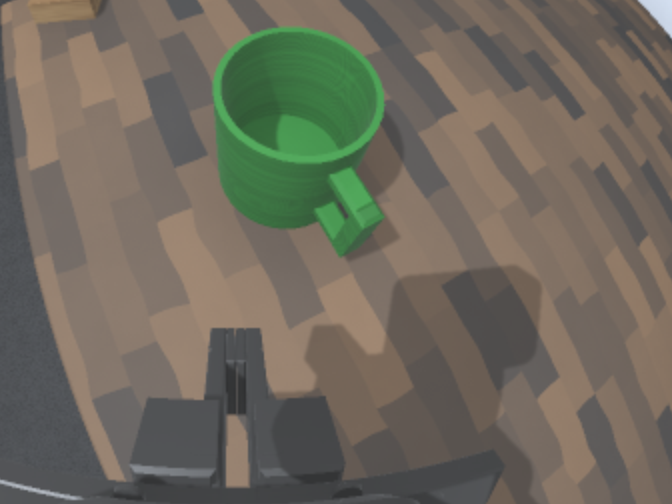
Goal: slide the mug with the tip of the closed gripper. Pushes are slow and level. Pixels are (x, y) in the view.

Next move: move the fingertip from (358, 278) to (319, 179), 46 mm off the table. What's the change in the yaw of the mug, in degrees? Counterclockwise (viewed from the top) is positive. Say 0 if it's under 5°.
0
